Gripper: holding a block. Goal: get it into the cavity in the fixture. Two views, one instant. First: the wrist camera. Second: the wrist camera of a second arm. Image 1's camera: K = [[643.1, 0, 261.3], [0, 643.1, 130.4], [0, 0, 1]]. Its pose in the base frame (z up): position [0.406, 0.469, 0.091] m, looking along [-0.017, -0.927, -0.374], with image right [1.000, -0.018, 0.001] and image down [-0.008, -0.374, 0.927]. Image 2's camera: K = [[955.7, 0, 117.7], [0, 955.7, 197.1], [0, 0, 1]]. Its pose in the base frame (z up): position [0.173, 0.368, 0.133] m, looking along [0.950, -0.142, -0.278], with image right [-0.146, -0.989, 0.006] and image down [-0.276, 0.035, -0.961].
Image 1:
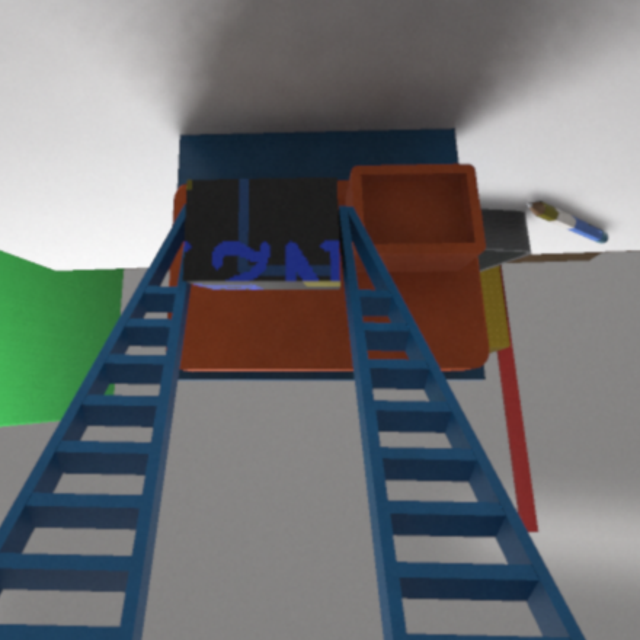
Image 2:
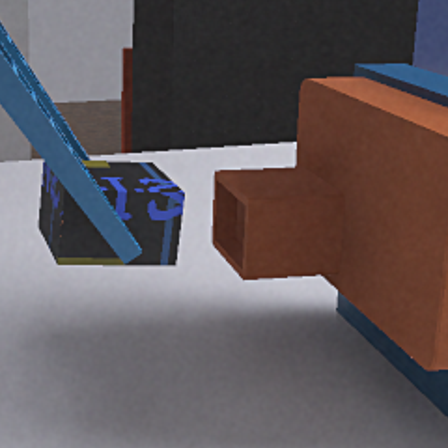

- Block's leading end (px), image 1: (275, 246)
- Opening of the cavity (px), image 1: (416, 207)
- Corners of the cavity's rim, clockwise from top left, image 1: (361, 174), (466, 172), (475, 242), (365, 244)
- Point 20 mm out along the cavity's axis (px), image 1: (429, 187)
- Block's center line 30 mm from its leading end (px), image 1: (260, 228)
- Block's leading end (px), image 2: (163, 212)
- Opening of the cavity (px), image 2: (229, 223)
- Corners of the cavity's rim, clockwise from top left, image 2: (216, 179), (245, 205), (242, 270), (214, 238)
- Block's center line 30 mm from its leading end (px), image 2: (50, 209)
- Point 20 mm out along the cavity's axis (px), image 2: (165, 226)
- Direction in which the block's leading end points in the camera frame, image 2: [0.97, 0.03, 0.26]
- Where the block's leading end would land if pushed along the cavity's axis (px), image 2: (274, 206)
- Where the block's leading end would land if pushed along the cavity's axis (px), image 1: (280, 269)

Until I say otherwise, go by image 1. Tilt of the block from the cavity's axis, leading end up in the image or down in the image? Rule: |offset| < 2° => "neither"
Up

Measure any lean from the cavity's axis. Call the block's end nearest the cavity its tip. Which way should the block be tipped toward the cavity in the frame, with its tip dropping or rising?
dropping

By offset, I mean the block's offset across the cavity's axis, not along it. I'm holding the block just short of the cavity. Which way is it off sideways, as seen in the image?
Left.

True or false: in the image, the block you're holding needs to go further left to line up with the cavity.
False

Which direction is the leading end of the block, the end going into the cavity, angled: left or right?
right

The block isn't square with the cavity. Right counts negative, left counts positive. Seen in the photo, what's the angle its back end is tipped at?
3°

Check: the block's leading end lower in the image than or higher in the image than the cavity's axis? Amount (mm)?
Lower, 16.7 mm

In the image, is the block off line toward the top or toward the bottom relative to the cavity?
Toward the bottom

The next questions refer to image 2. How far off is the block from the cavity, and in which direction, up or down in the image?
4.0 mm up

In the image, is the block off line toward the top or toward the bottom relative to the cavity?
Toward the top
